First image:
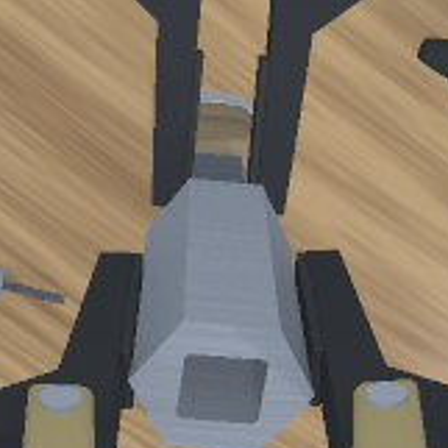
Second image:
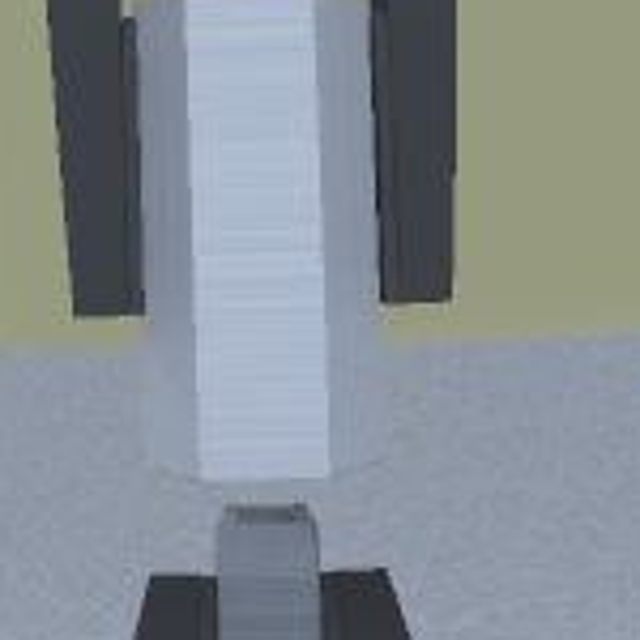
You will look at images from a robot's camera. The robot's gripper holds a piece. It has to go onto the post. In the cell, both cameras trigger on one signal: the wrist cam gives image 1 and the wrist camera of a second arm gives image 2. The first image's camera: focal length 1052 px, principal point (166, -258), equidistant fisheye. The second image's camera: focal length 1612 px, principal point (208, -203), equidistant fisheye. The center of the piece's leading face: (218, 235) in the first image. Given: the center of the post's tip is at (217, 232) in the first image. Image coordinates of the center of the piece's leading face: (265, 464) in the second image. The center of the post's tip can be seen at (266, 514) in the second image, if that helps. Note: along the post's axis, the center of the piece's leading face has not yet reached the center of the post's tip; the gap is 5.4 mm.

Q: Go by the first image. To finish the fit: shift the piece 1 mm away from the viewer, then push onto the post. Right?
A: Not yet. Swing the piece's tail end 6° toward the viewer, pivoting on its leading end. Then make that move, and guide it straight on.
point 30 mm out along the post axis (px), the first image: (219, 305)
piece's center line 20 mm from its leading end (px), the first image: (219, 297)
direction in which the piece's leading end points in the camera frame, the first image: [0.04, 0.01, 1.00]
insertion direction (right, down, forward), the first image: [0.03, 0.12, 0.99]
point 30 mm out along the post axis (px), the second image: (259, 201)
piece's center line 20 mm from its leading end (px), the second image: (258, 251)
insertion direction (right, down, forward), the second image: [0.03, 0.99, -0.14]
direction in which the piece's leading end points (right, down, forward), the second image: [0.03, 0.97, -0.24]
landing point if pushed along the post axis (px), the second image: (267, 518)
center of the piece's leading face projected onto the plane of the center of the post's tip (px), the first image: (217, 224)
